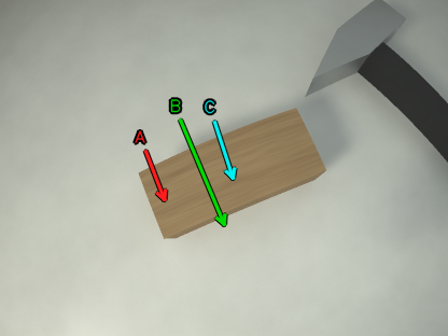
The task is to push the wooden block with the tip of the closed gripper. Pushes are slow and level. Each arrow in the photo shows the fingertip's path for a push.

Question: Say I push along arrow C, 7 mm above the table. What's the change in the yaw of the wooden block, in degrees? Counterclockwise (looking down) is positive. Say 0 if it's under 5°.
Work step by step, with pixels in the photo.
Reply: The push goes from [214, 121] to [233, 178].
In the photo, it goes mostly down.
The center of mass is at [232, 174].
The push's line passes through the center of mass.
Pushing down, through the center of mass, slides it with almost no turn.
Answer: 0
